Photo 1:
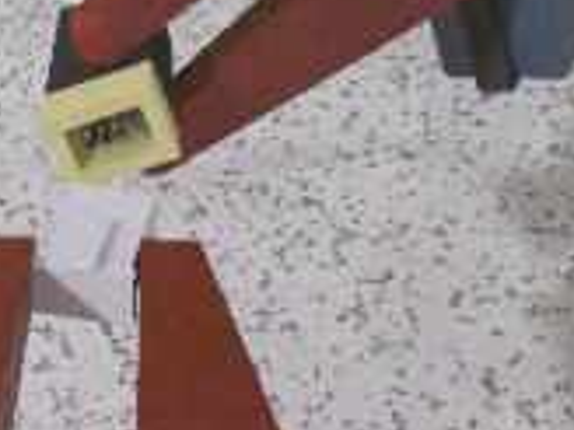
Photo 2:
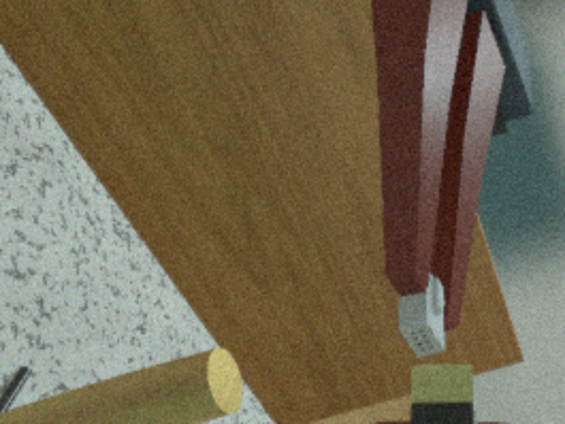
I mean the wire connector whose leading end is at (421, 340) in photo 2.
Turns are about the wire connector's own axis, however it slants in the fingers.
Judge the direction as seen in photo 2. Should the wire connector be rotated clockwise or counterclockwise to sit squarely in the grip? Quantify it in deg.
1° counterclockwise
